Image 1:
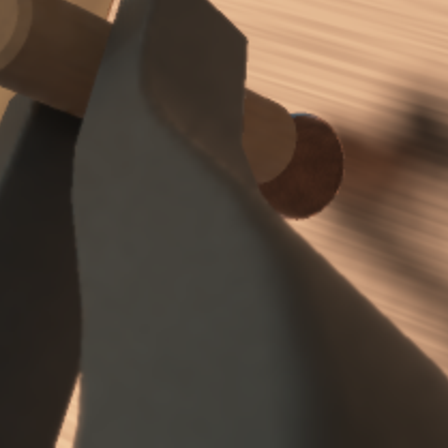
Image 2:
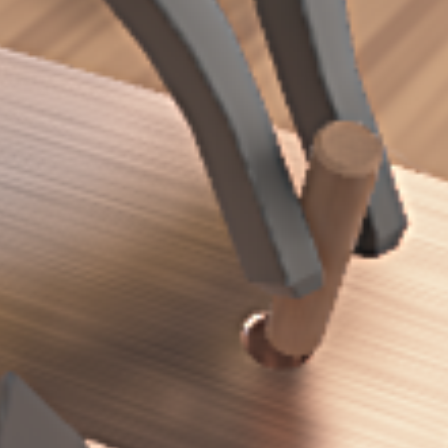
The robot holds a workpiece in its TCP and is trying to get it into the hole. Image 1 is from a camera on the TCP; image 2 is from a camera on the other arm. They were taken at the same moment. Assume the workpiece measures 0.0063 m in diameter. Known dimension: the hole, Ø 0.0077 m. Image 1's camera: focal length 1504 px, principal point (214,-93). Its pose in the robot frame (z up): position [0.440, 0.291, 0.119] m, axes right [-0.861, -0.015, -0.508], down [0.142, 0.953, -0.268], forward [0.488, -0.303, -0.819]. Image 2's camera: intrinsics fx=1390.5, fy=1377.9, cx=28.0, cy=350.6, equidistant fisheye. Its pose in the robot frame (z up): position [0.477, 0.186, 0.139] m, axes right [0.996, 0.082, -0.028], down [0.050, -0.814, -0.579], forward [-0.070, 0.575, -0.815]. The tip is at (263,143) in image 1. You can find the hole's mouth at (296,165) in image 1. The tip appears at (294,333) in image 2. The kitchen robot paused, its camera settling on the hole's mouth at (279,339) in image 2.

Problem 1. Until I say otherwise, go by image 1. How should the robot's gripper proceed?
Swing the workpiece's back end 4° toward the bottom of the picture and 3° to the near side, pivoting on its tip. Move the workpiece 0.9 mm toward the bottom of the picture and 1.5 mm to the near side. Then guide it straight in.
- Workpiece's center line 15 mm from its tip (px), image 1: (150,93)
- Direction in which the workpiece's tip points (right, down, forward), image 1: [0.53, 0.34, 0.78]
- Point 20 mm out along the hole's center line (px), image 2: (302,221)
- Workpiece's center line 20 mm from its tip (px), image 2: (326,225)
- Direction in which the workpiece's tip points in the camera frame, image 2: [0.01, 0.51, 0.86]
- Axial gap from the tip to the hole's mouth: 3.1 mm
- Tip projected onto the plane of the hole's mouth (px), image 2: (290,350)
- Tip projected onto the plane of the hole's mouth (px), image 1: (282,149)
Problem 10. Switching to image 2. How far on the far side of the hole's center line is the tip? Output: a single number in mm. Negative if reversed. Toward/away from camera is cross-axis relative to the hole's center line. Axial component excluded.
-1.1
